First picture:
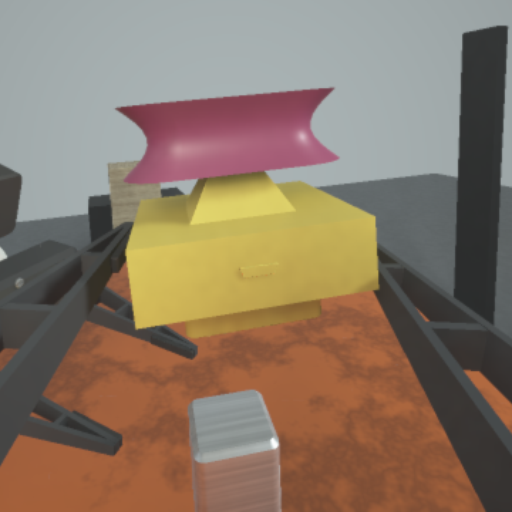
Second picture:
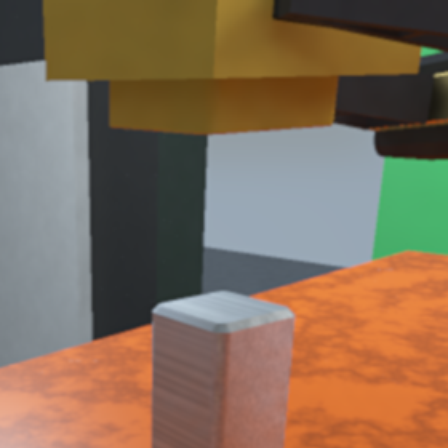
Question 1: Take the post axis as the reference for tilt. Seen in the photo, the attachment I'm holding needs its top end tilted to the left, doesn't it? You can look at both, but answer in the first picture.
No

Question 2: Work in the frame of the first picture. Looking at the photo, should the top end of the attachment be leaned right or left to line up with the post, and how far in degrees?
Right, 3°

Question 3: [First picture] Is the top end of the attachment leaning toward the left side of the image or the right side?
Left side

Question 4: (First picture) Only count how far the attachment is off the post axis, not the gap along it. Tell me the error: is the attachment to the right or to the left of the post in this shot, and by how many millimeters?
To the right, 6 millimeters

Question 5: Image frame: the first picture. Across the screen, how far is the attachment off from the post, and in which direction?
6 mm to the right

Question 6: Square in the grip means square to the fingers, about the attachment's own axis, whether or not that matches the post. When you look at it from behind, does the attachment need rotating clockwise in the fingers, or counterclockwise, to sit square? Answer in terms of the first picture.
clockwise

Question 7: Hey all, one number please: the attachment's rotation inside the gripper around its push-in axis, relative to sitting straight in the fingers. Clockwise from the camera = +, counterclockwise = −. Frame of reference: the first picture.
-11°

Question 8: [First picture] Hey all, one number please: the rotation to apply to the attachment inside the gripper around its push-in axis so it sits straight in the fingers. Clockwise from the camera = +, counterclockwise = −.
11°

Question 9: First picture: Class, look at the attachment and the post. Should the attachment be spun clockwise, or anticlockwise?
anticlockwise

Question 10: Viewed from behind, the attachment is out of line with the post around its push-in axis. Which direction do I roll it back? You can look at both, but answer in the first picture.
Counterclockwise

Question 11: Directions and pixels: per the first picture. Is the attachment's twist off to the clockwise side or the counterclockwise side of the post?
clockwise
